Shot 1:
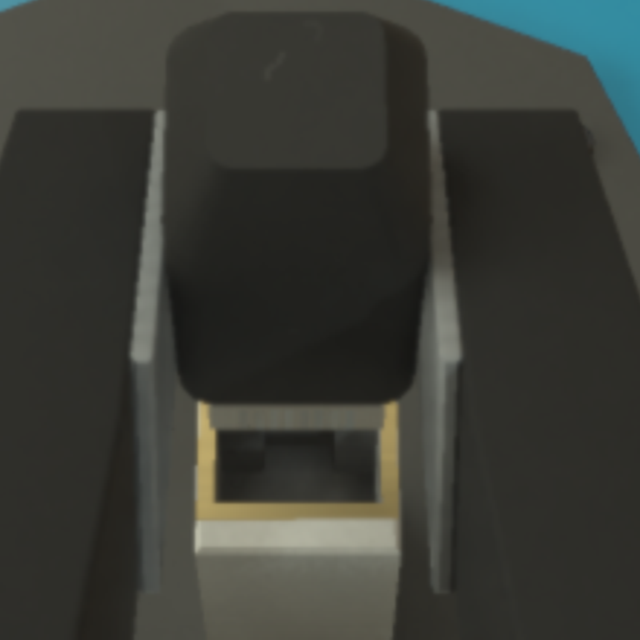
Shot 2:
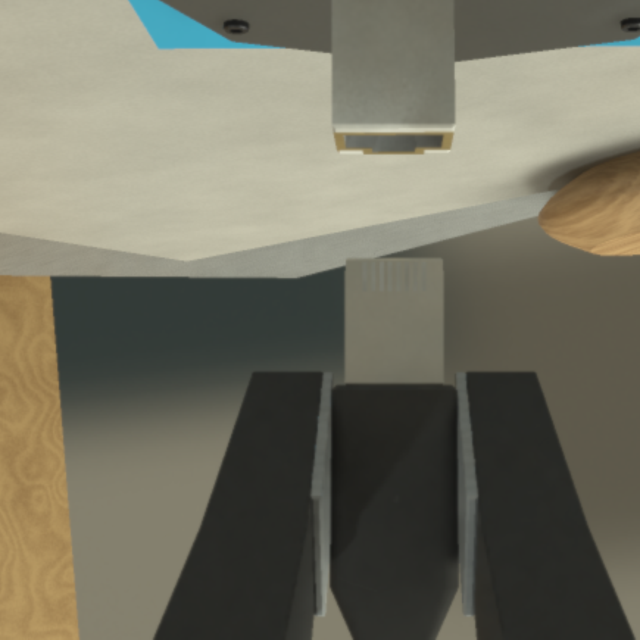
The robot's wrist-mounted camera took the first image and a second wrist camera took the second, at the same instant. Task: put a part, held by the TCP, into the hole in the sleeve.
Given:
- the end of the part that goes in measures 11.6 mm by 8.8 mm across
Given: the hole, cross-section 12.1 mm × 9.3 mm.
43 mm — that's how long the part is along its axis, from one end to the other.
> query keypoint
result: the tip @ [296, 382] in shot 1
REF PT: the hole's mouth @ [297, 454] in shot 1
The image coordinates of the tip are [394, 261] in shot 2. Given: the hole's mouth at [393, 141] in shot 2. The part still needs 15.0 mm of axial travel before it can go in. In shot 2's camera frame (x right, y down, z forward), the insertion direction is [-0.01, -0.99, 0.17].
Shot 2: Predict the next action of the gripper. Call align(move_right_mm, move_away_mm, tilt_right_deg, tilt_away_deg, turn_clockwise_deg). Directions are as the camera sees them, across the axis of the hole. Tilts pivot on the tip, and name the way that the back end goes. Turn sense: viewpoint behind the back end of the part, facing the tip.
align(0.0, 0.0, 0, 0, 0)
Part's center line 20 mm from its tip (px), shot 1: [296, 265]
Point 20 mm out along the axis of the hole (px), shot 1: [296, 355]
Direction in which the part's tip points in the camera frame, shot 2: [0.00, -0.99, 0.17]
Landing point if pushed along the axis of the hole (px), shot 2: [393, 141]
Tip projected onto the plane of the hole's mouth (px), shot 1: [297, 454]
